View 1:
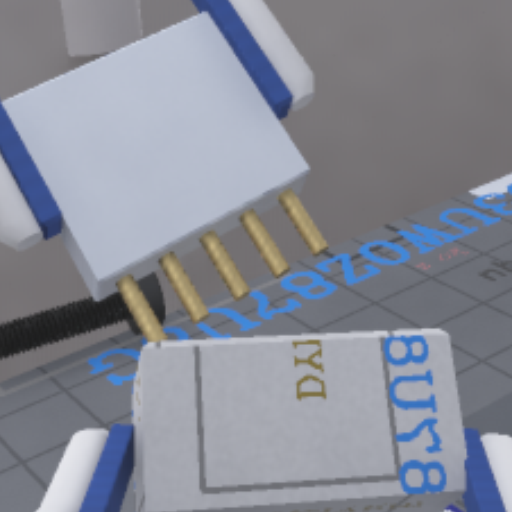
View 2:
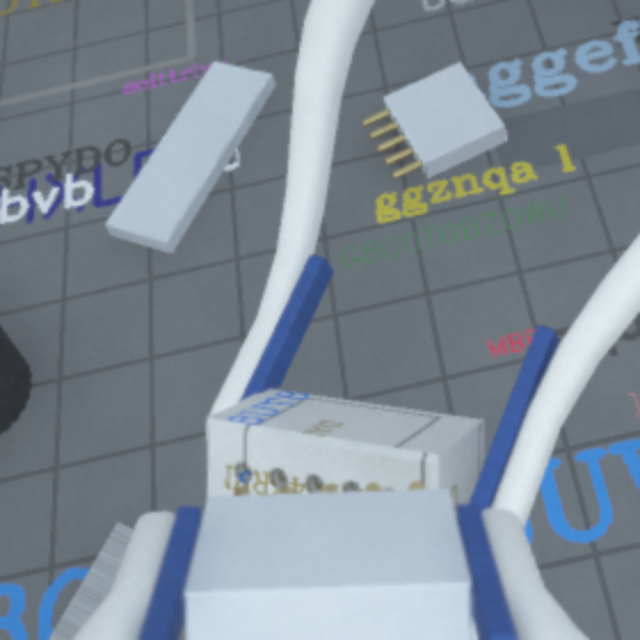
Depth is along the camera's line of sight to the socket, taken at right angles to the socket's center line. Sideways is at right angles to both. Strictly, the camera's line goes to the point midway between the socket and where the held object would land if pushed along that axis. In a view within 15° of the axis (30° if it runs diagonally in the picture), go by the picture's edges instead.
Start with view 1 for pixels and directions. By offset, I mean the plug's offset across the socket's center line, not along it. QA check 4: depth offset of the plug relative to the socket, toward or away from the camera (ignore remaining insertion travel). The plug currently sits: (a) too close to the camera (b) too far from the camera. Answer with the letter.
a
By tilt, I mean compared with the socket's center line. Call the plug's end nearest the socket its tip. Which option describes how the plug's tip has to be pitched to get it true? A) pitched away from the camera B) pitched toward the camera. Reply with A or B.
B
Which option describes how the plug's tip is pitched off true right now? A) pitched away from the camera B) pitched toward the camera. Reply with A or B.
A
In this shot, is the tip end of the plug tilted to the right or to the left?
It's tilted to the right.
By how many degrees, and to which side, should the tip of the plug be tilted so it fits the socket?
27° to the left
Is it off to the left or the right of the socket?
left
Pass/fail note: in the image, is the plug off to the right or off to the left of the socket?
Off to the left
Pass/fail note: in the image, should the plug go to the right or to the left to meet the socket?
To the right
